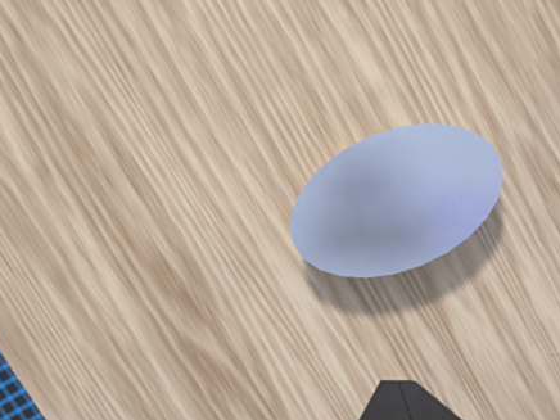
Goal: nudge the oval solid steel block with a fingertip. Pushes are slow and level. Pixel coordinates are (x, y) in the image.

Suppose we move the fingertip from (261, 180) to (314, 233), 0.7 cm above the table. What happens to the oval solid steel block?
It slides, and turns counterclockwise by about 15° (seen from above).
